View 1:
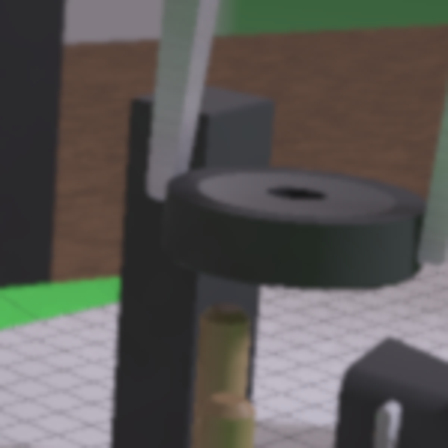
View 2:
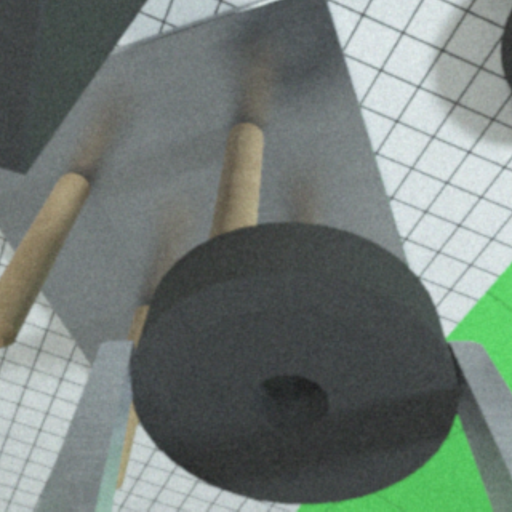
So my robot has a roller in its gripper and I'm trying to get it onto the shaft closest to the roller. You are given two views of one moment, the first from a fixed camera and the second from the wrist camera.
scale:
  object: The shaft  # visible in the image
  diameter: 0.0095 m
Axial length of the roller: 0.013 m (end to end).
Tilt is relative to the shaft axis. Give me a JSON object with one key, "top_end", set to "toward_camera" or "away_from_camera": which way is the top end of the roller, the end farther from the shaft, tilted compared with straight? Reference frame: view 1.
{"top_end": "away_from_camera"}
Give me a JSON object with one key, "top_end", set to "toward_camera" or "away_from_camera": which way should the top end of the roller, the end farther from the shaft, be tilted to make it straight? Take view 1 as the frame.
{"top_end": "toward_camera"}
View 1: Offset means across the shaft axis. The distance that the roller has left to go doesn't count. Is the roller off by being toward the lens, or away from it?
Toward the lens, 4 mm.
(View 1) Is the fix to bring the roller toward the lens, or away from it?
Away from the lens, 4 mm.
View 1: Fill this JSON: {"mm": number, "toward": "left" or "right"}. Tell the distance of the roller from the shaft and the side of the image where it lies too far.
{"mm": 11, "toward": "right"}
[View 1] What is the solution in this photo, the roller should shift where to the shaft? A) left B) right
A
